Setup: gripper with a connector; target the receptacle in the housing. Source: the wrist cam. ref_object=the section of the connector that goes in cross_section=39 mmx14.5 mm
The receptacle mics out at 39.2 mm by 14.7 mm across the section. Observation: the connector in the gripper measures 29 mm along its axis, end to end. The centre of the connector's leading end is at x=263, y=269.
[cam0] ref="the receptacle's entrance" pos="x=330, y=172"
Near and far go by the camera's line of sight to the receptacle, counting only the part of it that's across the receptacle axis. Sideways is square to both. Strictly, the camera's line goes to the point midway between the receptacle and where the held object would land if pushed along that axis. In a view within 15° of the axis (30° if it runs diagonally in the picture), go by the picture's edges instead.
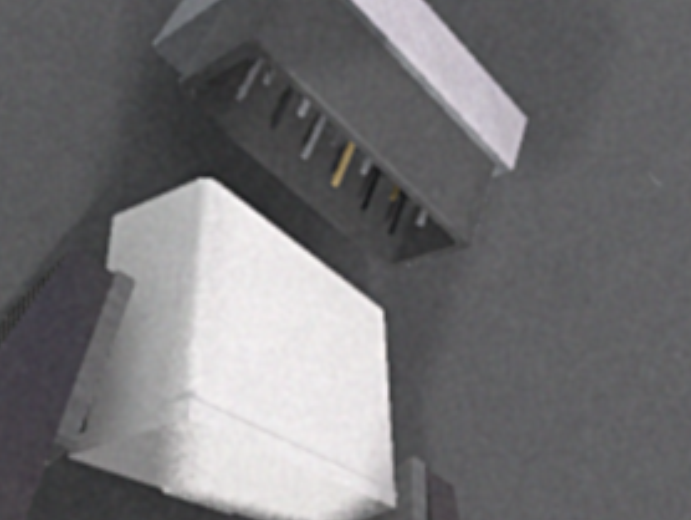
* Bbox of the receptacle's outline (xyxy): [187, 51, 459, 265]
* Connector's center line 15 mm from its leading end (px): x=260, y=374
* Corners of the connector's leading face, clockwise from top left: x=108, y=216, x=208, y=173, x=386, y=311, x=303, y=339
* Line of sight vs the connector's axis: 58°
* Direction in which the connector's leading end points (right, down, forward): [-0.10, -0.84, 0.53]
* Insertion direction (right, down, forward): [0.25, -0.79, 0.56]
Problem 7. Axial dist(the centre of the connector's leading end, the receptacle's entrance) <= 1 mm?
No
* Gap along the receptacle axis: 15.1 mm
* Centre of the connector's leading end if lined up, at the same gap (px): x=291, y=260
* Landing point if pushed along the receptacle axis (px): x=302, y=183
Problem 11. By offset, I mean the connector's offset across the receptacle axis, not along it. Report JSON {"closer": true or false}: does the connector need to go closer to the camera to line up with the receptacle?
{"closer": true}
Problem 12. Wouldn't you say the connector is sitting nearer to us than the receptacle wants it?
No
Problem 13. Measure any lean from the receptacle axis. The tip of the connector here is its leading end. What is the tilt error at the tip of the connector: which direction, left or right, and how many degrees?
Left, 20°
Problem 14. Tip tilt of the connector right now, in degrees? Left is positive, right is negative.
+20°
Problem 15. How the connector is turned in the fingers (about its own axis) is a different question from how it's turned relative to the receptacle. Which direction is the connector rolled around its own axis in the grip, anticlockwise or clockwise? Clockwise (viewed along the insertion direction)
Clockwise
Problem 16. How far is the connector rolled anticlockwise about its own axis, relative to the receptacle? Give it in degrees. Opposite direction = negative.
-14
